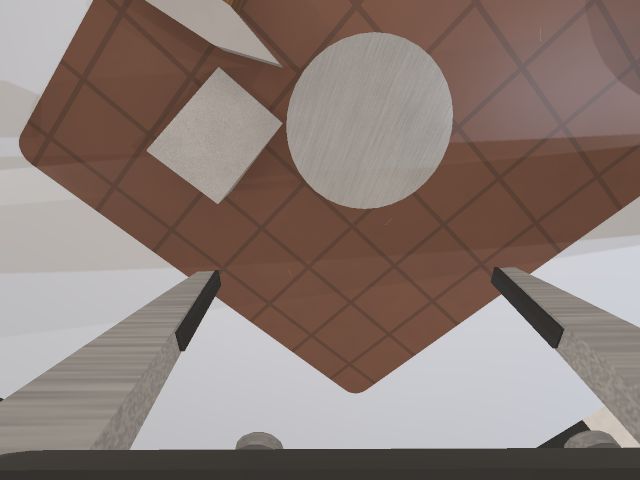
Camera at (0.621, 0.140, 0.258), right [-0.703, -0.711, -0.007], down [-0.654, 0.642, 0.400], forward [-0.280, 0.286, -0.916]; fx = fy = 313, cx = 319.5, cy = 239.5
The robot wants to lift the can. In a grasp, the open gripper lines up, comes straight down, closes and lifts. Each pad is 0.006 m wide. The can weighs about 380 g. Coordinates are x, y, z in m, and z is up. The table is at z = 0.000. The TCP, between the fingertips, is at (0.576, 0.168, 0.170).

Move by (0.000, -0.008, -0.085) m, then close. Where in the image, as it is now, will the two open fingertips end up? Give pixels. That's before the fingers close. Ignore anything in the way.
(273, 192) and (429, 190)

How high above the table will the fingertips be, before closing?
0.085 m

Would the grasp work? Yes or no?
No

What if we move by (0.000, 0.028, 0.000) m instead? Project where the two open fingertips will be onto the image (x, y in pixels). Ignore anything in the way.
(171, 325) and (422, 323)
